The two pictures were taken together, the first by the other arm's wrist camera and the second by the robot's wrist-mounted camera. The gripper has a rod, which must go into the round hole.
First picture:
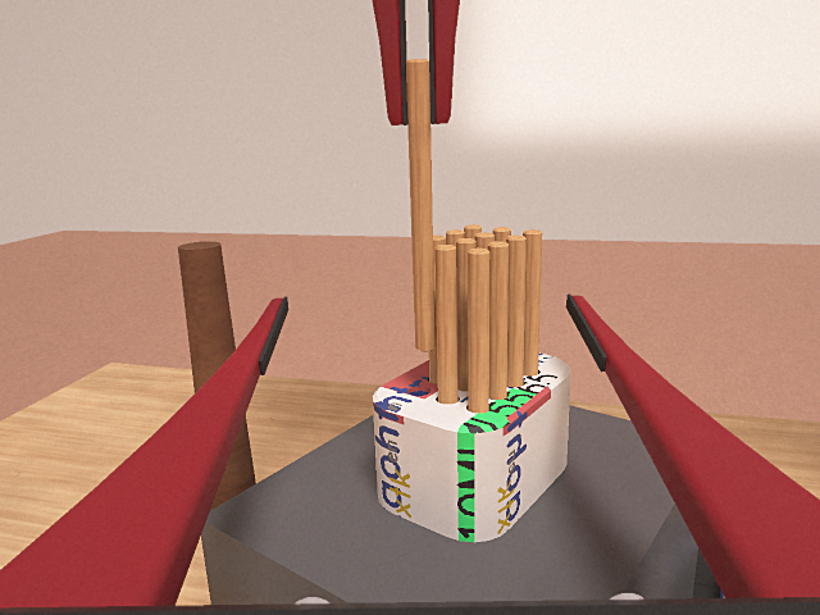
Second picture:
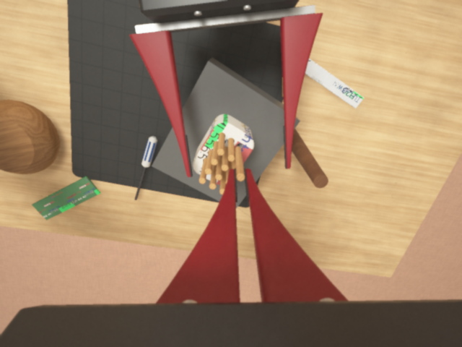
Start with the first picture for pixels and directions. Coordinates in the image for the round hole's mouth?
(419, 391)

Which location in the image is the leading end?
(425, 347)

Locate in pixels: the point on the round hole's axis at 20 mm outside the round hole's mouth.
(417, 323)

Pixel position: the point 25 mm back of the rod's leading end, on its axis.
(422, 260)

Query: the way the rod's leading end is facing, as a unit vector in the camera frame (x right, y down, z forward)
[0.03, 0.92, 0.39]

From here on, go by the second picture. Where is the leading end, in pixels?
(237, 149)

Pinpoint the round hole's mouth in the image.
(239, 146)

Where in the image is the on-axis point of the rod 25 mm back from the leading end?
(238, 157)

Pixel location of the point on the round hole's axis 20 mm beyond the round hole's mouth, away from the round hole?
(240, 154)

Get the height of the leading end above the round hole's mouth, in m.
0.0137

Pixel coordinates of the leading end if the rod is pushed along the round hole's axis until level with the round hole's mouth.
(237, 144)

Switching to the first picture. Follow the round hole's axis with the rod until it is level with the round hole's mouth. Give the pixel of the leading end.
(426, 394)

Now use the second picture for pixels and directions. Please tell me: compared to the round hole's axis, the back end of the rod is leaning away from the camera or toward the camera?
Toward

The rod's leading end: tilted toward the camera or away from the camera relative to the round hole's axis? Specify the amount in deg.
6° away

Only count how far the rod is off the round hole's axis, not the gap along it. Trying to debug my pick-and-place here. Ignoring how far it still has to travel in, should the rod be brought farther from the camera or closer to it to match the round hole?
Farther

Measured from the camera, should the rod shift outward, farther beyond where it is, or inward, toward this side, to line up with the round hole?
Outward

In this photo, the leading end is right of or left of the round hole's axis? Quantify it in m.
0.0020 m left

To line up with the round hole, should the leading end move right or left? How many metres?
0.0020 m right
